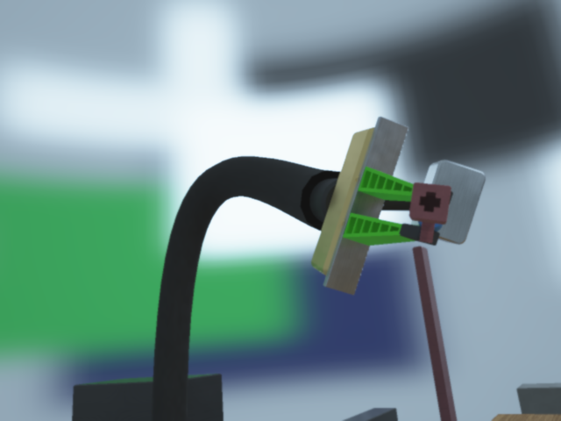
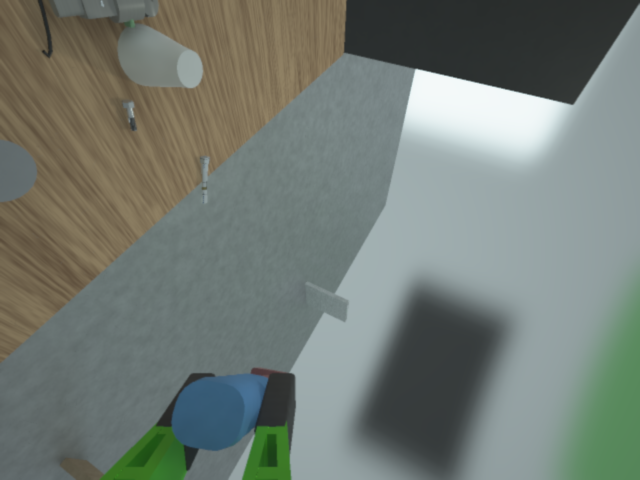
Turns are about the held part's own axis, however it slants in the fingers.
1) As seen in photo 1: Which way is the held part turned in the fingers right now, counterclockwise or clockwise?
Counterclockwise
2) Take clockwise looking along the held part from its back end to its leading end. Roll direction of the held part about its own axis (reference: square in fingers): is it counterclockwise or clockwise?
Clockwise
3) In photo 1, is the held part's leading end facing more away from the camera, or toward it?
Toward
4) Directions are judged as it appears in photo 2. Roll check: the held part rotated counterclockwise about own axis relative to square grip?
No
